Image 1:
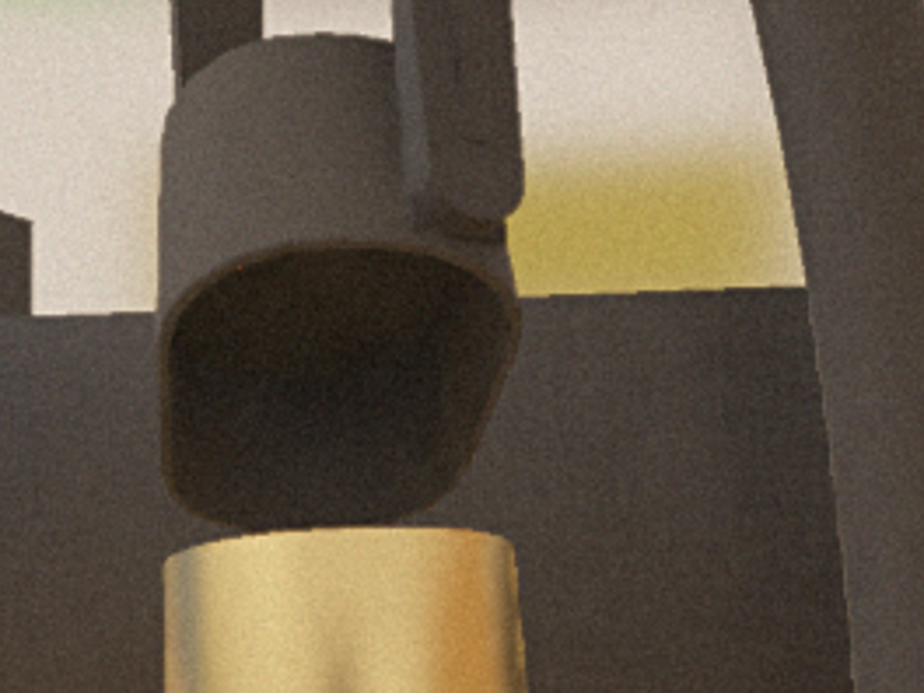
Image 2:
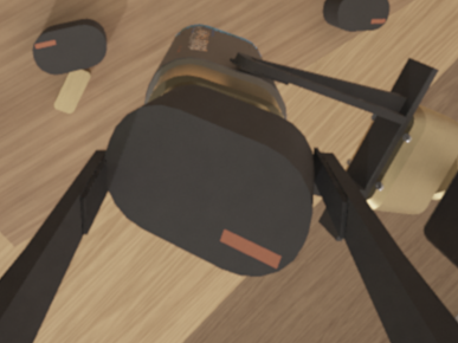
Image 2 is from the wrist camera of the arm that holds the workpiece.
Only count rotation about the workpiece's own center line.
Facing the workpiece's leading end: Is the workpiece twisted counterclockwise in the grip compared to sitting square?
yes
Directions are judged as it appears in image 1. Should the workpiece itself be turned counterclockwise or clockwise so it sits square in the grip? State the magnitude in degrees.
clockwise, 17 degrees
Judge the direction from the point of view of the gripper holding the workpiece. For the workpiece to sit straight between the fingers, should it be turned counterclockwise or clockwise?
counterclockwise
